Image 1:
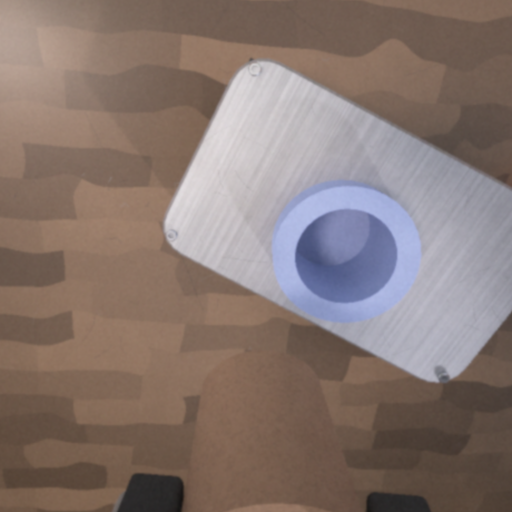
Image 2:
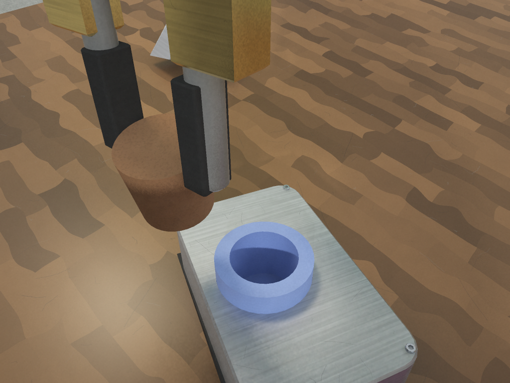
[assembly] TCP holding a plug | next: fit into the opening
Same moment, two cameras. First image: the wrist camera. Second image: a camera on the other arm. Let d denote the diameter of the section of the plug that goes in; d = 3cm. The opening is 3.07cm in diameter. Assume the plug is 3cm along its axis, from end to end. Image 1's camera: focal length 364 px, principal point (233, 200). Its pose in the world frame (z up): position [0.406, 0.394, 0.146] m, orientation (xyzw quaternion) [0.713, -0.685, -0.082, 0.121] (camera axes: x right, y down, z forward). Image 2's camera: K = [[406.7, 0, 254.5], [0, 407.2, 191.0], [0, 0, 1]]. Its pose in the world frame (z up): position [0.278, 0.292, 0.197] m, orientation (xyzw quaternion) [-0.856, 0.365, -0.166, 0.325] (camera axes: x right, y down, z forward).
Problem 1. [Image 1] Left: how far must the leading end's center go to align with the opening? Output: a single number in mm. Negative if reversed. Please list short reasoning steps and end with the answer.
Leading end at (261, 396), opening at (345, 257)
Gap along the axis ≈ 33.3 mm
Pushed straight in, it lands at (262, 320)
Its miss has a component of 94.1 px left
Scale that way ≈ 3.2 px/mm
Offset = 94.1 / 3.2 = 29.4 mm
Answer: -29.4
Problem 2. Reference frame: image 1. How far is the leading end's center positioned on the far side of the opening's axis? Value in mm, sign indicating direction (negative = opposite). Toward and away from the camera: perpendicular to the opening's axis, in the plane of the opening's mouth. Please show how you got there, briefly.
Image 1: leading end at (261, 396), opening at (345, 257)
Image 2: leading end at (178, 201), opening at (264, 255)
Let g be the gap along the axis, d the offset away from image 1's camera, and s the offset to the right in image 1
s ≈ -29.4 mm
In image 1 it looks 19.6 mm out along the axis: 0.41 g + 0.87 d + 0.28 s = 19.6
In image 2 it looks 20.7 mm out along the axis: 0.67 g - 0.67 d - 0.32 s = 20.7
Solving: g = 33.2 mm, d = 16.3 mm
Answer: +16.3
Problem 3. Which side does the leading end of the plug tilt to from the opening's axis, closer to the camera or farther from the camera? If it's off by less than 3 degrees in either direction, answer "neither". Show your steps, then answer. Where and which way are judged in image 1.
Leading end at (261, 396)
20 mm back along its center line: (268, 491)
If it were straight, that would be at (259, 477)
The difference has a component of 16.9 px farther from the camera
At about 4.52 px/mm, that's 16.9 / 4.52 = 3.7 mm
Its rear end leans asin(3.7 / 20) = 11° that way, so its leading end points closer to the camera
Answer: closer
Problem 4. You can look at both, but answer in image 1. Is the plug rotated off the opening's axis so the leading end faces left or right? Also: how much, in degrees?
2 degrees left
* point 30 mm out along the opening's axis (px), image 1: (373, 306)
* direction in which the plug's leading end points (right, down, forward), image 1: [0.00, -0.38, 0.92]
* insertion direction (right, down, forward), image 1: [0.09, -0.22, 0.97]
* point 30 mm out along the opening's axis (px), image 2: (264, 204)
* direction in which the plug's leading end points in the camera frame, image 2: [0.06, 0.64, 0.76]
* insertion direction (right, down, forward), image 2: [0.01, 0.78, 0.63]
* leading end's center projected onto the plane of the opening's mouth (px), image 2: (188, 259)
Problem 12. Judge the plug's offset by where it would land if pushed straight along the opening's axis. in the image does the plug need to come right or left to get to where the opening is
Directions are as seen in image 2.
right
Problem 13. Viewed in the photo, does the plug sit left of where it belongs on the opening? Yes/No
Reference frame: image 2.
Yes
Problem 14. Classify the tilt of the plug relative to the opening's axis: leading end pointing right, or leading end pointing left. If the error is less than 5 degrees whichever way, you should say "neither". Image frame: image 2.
neither
